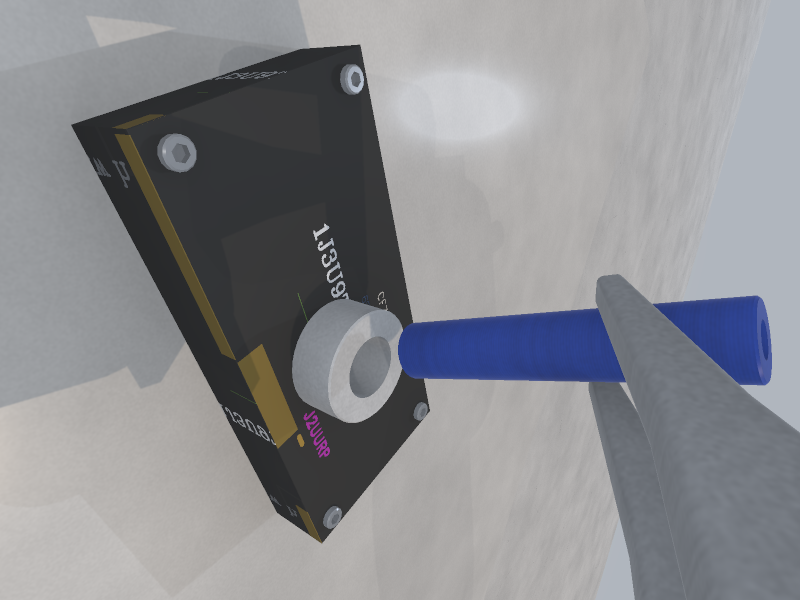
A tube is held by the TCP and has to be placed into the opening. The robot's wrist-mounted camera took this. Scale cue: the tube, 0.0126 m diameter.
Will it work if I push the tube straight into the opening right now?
No. Tilt the tube's tail end 14.8° down in the image and 13.2° away from the camera, pivoting on its tip. Shift the tube 7.1 mm down in the image and 2.6 mm toward the camera. Then guide it straight in.

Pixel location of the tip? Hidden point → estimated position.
(417, 350)

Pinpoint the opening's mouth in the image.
(371, 367)

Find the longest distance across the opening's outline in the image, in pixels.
65

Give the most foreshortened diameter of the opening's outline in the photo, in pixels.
37

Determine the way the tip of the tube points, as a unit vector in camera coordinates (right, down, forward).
[-0.73, 0.08, 0.67]

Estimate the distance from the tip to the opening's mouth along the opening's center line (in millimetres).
8.5

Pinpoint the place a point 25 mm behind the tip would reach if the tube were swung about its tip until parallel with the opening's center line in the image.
(519, 385)

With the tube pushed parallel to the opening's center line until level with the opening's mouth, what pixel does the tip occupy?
(387, 340)
